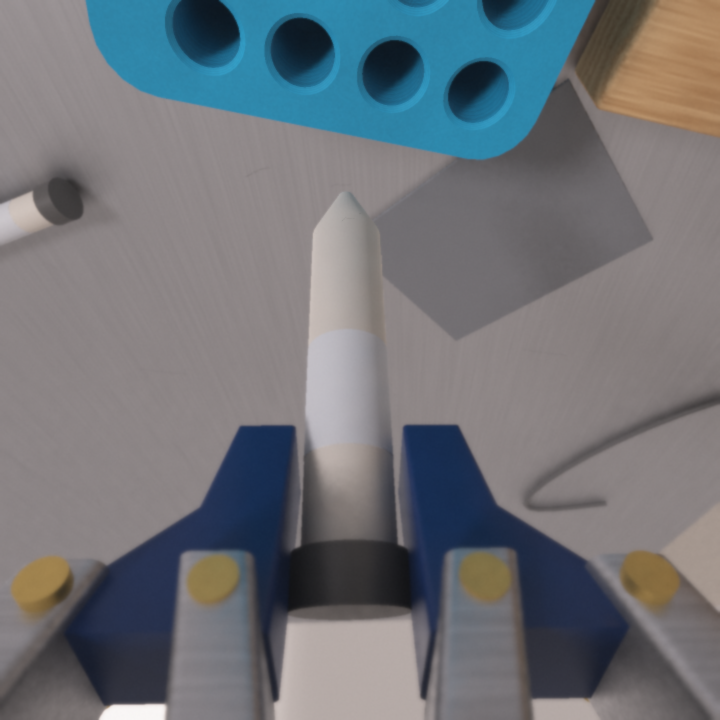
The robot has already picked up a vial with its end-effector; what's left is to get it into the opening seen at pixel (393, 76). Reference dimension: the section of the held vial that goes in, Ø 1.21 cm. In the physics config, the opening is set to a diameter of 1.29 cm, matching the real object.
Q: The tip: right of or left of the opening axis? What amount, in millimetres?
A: Left, 10.6 mm
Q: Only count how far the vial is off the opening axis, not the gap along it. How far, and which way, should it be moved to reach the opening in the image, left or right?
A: 10.6 mm right
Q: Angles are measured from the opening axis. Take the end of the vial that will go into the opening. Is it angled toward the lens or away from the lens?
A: Toward the lens
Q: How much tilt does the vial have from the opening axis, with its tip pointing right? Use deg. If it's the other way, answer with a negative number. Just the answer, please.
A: 0
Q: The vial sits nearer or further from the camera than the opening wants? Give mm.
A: Further, 9.9 mm.
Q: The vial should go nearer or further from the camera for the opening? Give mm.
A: Nearer, 9.9 mm.
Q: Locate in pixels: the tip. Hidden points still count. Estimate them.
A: [346, 197]
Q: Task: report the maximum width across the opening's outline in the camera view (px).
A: 67 px
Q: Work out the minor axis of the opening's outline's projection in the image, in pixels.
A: 61 px
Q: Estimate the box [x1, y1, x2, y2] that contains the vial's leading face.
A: [338, 191, 354, 204]
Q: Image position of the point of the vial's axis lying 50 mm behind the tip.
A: [348, 441]
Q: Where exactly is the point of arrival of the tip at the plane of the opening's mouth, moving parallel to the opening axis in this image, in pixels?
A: [346, 127]
